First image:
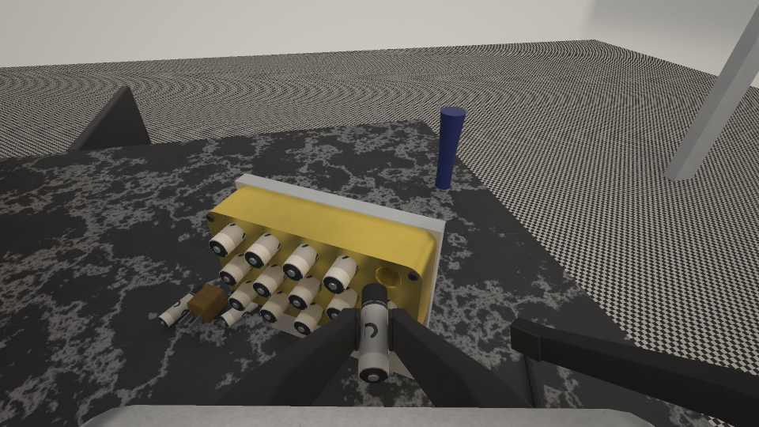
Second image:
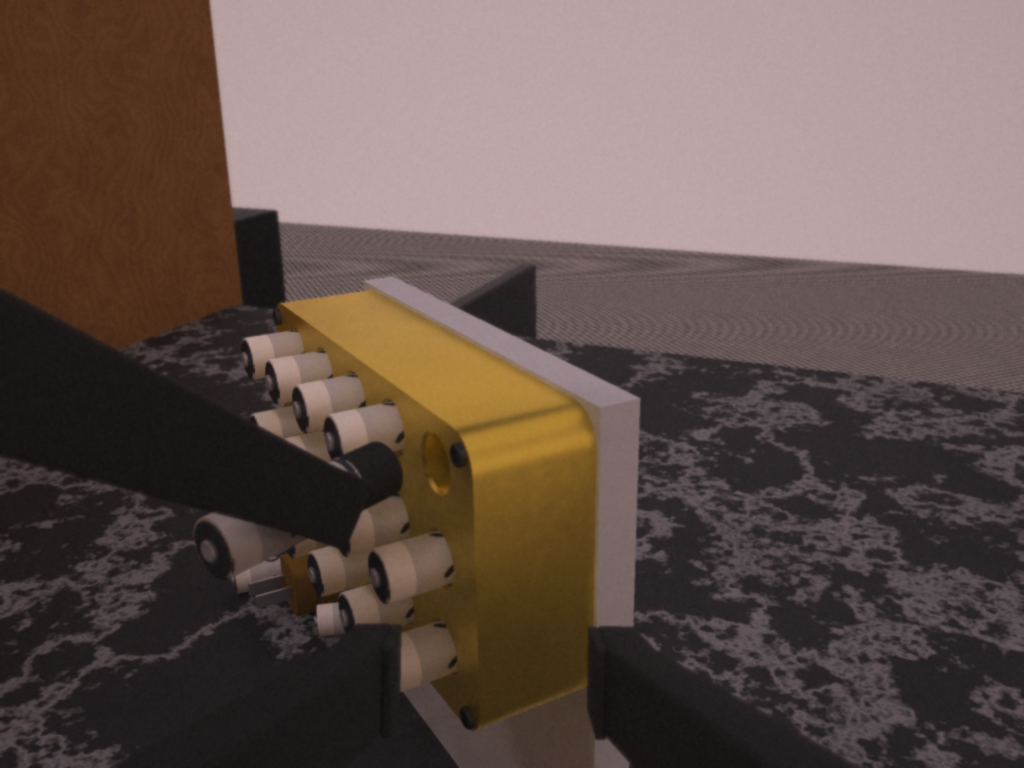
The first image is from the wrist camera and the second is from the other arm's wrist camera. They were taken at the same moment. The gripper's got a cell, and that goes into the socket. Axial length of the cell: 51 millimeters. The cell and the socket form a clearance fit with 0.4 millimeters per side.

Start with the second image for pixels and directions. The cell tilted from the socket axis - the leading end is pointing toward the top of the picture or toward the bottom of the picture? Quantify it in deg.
Up, 10°
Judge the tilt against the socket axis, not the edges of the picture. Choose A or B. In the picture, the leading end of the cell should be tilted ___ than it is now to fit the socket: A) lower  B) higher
A
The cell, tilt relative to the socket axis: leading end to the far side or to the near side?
Far side
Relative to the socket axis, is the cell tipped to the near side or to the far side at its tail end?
Near side
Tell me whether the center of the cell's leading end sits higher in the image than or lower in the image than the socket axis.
Higher
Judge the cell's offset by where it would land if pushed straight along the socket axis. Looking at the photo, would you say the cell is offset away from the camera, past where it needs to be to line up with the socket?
Yes
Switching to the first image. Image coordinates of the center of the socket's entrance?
(388,277)
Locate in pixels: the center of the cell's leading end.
(374,290)
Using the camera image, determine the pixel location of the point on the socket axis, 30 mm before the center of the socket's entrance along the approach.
(368,317)
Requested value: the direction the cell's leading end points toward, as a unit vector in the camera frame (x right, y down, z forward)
[0.00, -0.61, 0.79]
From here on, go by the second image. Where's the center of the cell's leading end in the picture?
(383,468)
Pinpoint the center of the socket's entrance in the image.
(435,463)
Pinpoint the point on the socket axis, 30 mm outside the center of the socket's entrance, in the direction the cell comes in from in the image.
(321,490)
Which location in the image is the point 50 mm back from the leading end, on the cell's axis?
(212,549)
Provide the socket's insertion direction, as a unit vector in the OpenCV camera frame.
[0.87, -0.18, 0.47]
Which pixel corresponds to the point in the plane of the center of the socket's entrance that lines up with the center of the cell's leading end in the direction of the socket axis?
(429,457)
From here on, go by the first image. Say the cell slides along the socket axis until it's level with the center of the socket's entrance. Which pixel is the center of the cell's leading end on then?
(382,275)
